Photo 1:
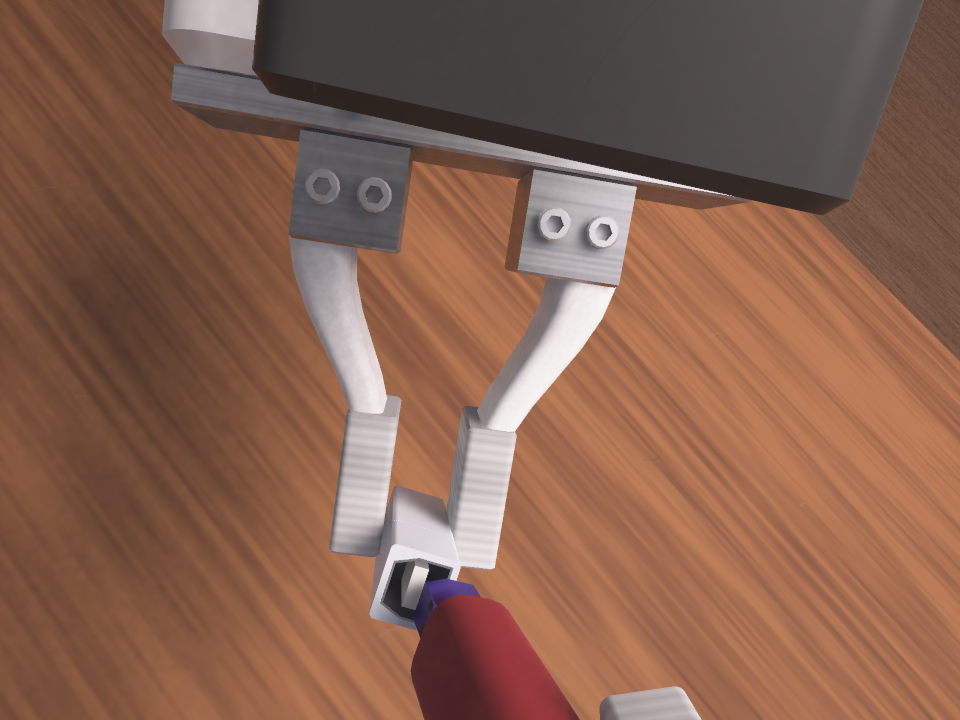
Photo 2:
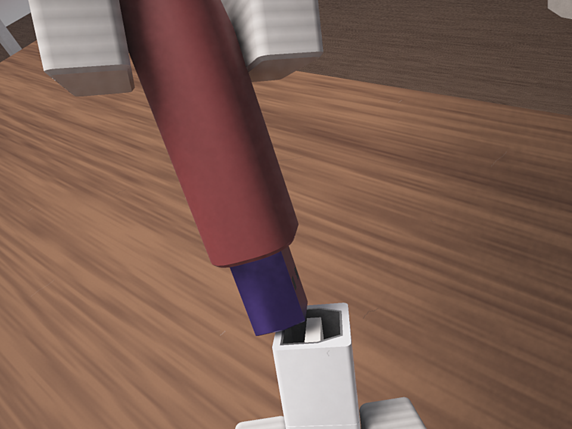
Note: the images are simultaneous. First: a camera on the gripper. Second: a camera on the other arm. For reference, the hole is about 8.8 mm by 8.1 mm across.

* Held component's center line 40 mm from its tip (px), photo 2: [186, 47]
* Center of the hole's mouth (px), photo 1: [415, 589]
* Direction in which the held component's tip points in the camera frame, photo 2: [0.31, 0.92, 0.22]
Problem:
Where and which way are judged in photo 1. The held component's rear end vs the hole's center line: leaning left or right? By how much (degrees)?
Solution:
Right, 9 degrees
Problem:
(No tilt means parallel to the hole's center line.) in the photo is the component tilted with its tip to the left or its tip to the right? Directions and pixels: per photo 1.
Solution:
left
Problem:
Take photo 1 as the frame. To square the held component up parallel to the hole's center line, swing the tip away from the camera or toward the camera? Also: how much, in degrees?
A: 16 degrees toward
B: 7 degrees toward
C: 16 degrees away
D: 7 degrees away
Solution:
D
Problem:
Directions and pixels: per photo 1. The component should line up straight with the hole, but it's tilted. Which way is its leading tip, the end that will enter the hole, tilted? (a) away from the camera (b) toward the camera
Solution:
b
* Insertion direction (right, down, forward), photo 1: [-0.11, -0.04, 0.99]
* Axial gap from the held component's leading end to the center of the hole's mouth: 1 mm
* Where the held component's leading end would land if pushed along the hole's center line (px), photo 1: [441, 600]
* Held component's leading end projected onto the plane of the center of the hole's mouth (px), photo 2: [285, 324]
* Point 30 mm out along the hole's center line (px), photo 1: [421, 694]
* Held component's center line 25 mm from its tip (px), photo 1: [490, 707]
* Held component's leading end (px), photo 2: [283, 317]
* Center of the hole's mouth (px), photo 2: [312, 324]
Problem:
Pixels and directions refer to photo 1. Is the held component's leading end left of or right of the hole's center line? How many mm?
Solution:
Right, 4 mm
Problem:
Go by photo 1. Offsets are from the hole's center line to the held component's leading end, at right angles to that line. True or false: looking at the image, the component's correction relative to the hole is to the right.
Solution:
False
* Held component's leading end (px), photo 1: [441, 604]
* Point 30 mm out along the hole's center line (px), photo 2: [284, 119]
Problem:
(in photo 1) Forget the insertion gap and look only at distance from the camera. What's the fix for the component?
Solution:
Move it toward the camera.
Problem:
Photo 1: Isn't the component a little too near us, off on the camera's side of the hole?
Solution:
No
